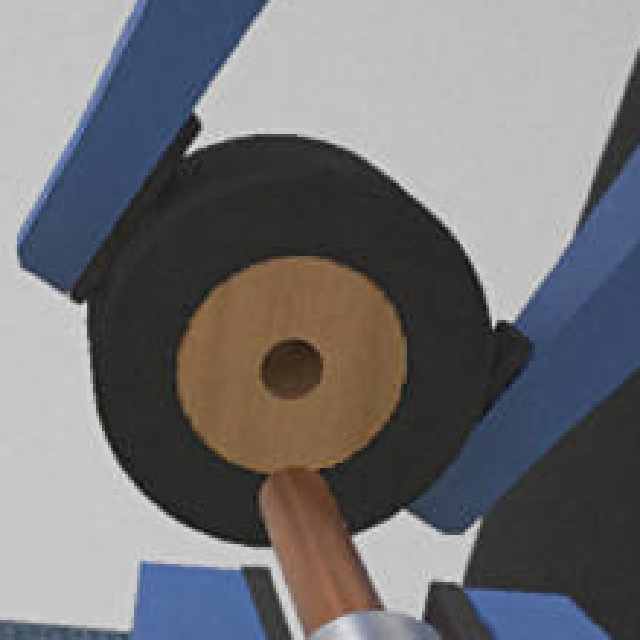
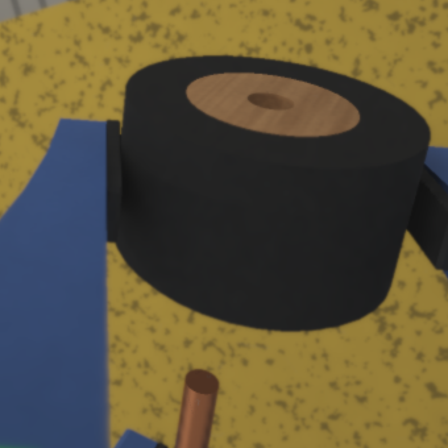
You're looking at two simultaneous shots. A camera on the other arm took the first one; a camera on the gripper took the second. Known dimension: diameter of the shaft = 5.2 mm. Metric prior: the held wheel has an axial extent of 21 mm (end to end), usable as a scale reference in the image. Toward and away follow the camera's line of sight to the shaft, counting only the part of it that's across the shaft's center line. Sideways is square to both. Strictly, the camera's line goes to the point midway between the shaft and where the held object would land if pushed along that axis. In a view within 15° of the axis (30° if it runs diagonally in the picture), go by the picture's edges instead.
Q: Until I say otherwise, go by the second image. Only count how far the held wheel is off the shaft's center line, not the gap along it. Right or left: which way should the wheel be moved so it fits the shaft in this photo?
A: left
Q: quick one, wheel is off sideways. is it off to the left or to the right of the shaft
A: to the right
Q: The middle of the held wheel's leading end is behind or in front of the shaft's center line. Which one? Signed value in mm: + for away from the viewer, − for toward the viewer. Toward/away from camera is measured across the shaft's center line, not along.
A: -3.1
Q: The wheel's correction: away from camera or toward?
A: Away from the camera.
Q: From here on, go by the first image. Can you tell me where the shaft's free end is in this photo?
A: (293,499)
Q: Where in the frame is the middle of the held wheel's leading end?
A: (291,369)
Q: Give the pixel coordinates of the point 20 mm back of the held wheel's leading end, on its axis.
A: (262,313)
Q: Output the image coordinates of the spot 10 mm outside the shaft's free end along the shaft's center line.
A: (275,453)
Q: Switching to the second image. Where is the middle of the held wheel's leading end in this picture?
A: (245,244)
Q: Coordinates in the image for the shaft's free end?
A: (202,381)
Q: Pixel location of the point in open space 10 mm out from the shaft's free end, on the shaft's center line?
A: (210,328)
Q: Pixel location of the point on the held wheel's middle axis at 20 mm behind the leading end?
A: (269,106)
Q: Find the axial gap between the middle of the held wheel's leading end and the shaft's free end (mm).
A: 26.9 mm
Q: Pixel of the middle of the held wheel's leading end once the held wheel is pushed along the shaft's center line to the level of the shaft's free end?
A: (218,401)
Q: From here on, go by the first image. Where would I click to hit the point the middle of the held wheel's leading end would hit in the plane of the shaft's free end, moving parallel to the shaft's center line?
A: (345,473)
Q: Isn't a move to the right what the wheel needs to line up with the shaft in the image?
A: No
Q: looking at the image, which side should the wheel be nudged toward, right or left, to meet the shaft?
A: left
